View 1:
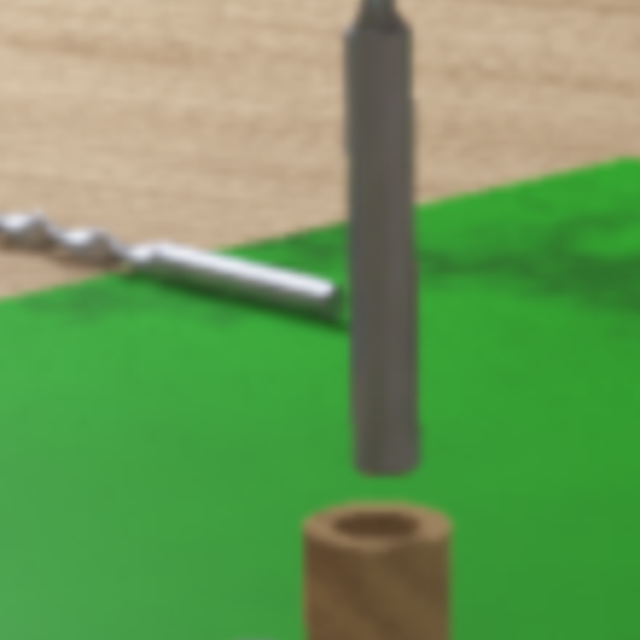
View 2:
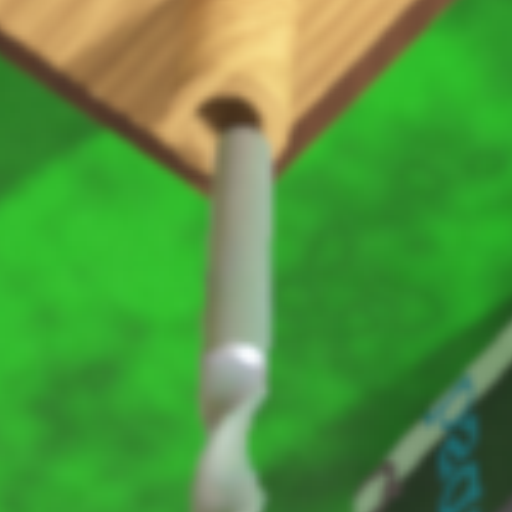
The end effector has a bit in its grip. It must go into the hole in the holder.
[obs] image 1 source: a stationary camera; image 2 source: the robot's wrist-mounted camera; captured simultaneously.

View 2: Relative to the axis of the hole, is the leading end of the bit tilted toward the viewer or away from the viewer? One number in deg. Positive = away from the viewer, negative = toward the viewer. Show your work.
If it were straight, the bit would be seen about 33° from end-on
It's seen about 31° from end-on
Its tail end leans 33 - 31 = 2° toward the viewer, so its leading end points away from the viewer
Final answer: 2

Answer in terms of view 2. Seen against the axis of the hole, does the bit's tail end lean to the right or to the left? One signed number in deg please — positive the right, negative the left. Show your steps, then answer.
Leading end at (243, 150)
30 mm back along its center line: (233, 359)
If it were straight, that would be at (217, 368)
The difference has a component of 14.7 px to the right
At about 13.46 px/mm, that's 14.7 / 13.46 = 1.1 mm
Its tail end leans asin(1.1 / 30) = 2° that way, so its leading end points to the left
Final answer: 2

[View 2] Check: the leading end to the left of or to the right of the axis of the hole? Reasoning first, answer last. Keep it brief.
Leading end at (243, 150), hole at (227, 125)
Gap along the axis ≈ 3.6 mm
Pushed straight in, it lands at (245, 127)
Its miss has a component of 18.4 px to the right
Scale that way ≈ 11.5 px/mm
Offset = 18.4 / 11.5 = 1.6 mm
Final answer: right
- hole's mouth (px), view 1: (377, 525)
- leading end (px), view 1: (386, 470)
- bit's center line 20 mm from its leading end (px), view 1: (380, 195)
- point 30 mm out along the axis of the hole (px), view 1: (374, 115)
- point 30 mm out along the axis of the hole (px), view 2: (200, 335)
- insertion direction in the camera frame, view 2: [0.02, -0.50, 0.86]
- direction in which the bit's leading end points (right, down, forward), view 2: [-0.02, -0.48, 0.88]
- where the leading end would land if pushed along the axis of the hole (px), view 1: (386, 519)

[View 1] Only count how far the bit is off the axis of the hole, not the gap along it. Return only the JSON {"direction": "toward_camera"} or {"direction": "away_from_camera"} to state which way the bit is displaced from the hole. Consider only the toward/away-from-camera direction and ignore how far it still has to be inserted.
{"direction": "away_from_camera"}

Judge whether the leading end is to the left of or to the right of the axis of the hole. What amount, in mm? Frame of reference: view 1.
0.7 mm right

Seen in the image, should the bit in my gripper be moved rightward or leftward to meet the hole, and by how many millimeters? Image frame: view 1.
Leftward, 0.7 mm
